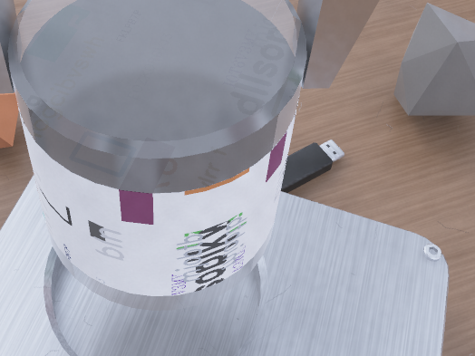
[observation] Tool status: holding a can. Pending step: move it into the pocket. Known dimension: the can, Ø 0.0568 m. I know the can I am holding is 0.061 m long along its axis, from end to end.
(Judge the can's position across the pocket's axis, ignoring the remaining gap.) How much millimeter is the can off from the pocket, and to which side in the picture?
2 mm to the right
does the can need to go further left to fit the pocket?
yes
